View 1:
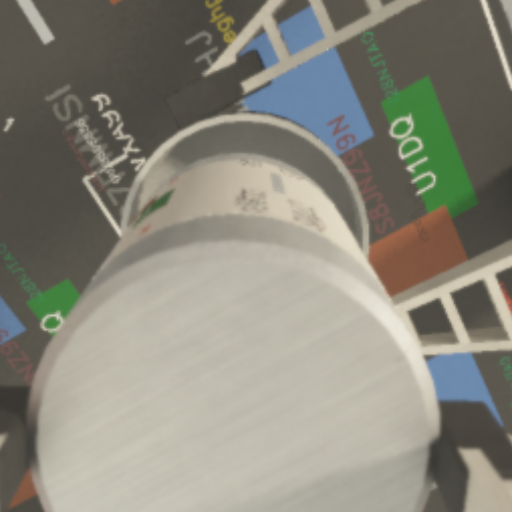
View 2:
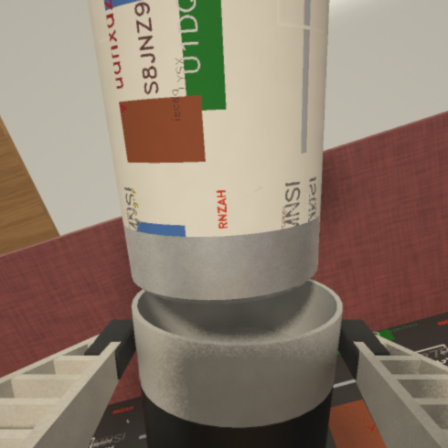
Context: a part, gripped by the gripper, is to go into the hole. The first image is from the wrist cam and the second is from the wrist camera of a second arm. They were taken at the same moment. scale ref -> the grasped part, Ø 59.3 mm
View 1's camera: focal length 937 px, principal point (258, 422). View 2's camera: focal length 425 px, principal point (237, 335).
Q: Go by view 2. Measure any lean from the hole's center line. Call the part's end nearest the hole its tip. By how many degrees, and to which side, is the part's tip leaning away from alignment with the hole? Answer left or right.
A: 3 degrees, right
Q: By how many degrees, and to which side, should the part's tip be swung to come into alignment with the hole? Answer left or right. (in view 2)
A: 3 degrees, left
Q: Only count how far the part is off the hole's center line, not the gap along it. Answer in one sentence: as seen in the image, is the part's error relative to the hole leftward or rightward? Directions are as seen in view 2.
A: Its error is leftward.
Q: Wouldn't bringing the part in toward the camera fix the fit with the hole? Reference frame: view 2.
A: Yes
